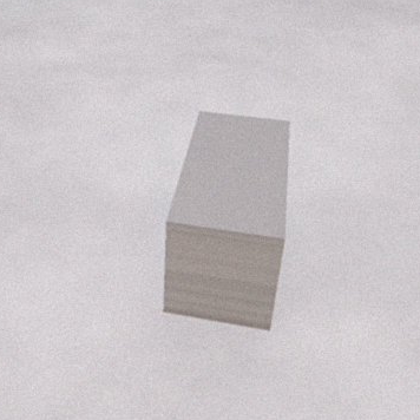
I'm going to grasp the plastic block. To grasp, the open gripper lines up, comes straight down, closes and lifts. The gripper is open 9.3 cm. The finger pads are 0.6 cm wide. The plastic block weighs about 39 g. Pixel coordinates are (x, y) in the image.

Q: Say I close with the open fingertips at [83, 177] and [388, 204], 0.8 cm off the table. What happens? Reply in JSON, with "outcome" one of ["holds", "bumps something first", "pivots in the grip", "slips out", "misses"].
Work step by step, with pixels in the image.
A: Way in: clear.
The fingers overlap it by 2.2 cm from their tips.
Width at the pads: 2.7 cm
Once gripped, the pads press on it head-on.
Weight: about 39 g
Center of mass: [231, 209], 1.9 cm horizontally from the middle of where it's gripped
The pads can hold that.
Answer: {"outcome": "holds"}
